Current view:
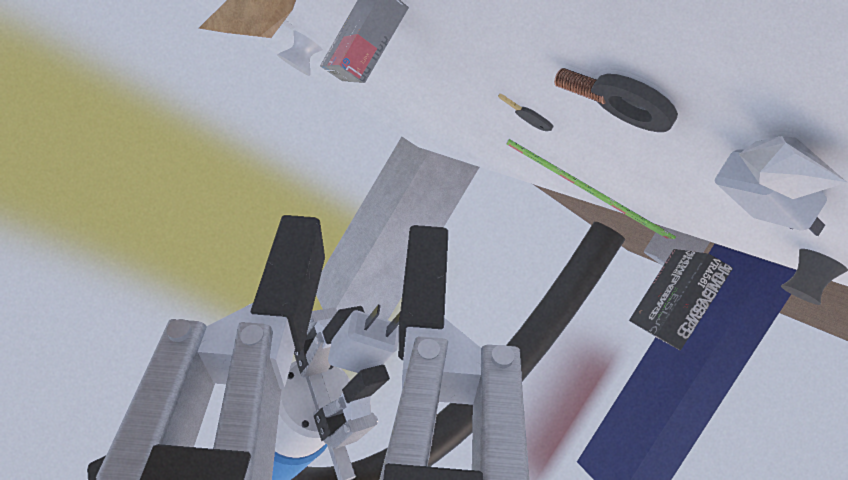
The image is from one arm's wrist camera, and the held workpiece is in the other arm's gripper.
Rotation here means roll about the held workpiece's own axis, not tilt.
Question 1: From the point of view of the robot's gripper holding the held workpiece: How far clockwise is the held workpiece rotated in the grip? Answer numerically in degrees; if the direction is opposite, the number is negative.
-31

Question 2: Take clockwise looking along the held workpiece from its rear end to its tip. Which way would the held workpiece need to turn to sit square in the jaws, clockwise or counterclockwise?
clockwise

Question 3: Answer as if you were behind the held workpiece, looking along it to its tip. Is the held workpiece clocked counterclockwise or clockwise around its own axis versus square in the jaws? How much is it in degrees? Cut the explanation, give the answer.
counterclockwise, 31°
